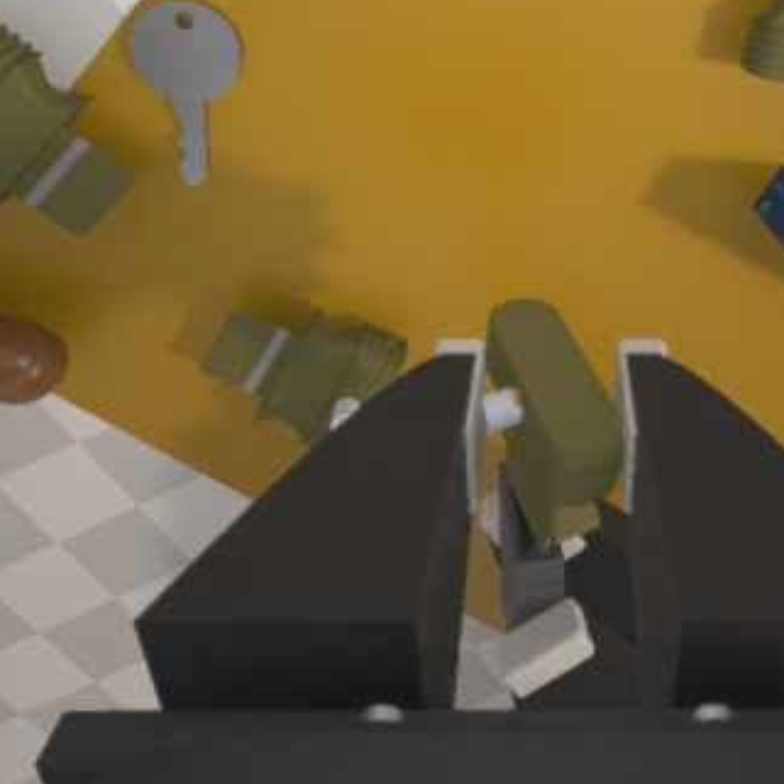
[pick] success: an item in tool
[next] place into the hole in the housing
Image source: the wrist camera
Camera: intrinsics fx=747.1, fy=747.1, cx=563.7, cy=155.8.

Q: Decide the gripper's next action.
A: Tilt the item's rear end 5° left and 16° away from the camera, pivoting on its tip. Roll it 15° clockwise, as seen from its rear end. Move the item 0.7 mm left and 5.2 mm away from the camera. Then guide it straight in.
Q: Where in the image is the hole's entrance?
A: [528, 505]
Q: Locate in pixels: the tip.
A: [531, 507]
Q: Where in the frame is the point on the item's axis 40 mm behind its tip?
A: [550, 390]
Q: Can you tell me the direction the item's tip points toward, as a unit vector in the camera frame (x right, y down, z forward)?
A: [-0.12, 0.83, 0.55]
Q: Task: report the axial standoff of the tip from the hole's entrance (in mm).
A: 4.2 mm
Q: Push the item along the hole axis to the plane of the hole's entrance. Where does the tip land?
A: [531, 522]
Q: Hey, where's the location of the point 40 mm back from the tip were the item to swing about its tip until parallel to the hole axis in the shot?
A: [530, 352]
